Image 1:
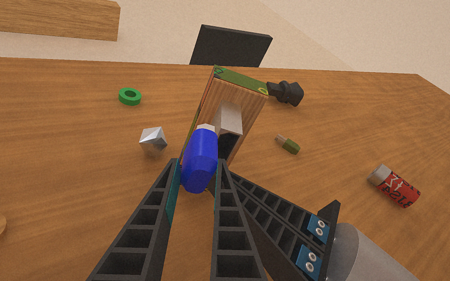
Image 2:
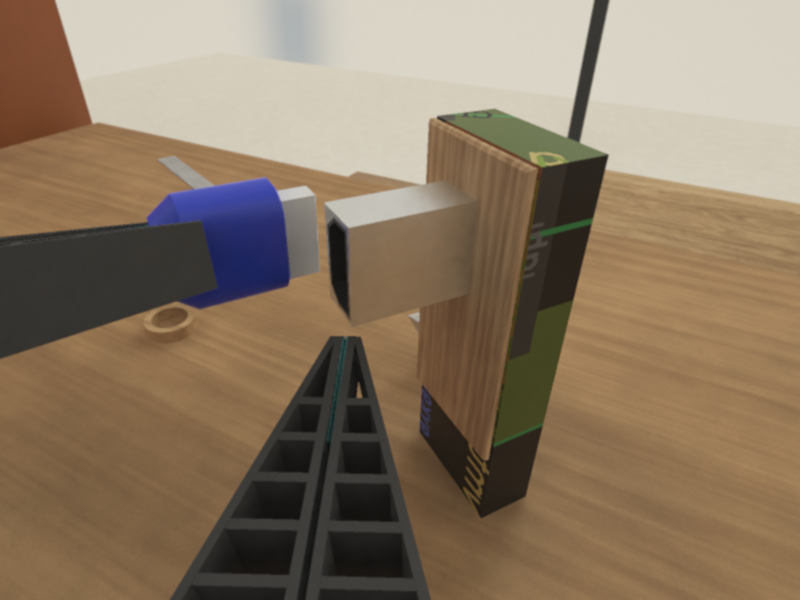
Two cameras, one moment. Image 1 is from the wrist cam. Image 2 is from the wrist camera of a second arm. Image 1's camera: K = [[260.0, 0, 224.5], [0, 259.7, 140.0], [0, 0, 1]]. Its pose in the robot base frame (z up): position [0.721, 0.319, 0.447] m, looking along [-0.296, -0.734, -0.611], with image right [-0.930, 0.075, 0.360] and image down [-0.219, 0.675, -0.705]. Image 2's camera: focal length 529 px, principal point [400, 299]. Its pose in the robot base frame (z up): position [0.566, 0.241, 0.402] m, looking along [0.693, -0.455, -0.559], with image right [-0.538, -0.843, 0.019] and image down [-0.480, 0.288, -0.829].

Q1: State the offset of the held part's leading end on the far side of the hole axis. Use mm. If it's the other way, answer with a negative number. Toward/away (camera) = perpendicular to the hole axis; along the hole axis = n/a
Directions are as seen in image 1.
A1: -8.0

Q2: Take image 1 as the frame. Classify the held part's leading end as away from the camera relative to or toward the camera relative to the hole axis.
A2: toward

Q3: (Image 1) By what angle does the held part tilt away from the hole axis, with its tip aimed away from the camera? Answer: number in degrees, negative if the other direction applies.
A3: -0.5

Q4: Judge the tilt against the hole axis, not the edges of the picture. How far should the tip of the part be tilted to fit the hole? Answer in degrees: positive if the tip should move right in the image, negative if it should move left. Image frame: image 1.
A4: +1.8°

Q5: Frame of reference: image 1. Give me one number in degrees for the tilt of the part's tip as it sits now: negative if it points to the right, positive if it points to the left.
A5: +1.8°

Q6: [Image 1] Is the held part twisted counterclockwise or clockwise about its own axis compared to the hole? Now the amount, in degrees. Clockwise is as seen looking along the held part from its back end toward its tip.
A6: clockwise, 2.1 deg
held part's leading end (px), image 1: [201, 136]
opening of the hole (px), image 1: [224, 146]
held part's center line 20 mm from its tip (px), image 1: [199, 158]
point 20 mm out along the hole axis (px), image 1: [224, 167]
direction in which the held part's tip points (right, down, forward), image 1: [-0.02, -0.66, 0.75]
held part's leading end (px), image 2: [310, 226]
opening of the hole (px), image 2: [338, 265]
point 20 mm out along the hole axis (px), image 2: [258, 284]
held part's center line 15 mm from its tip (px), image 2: [255, 238]
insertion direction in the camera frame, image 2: [0.89, -0.24, 0.39]
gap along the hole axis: 0.7 mm
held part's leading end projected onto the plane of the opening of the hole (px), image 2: [313, 226]
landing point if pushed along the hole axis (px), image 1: [201, 135]

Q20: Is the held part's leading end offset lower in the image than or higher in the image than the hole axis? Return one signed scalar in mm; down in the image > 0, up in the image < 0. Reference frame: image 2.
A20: -11.3

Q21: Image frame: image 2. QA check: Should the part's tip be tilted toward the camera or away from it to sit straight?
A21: The tip should be tilted 1.7° toward the camera.

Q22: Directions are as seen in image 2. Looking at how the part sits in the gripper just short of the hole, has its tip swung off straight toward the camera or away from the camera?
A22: Its tip has swung 1.7° away from the camera.
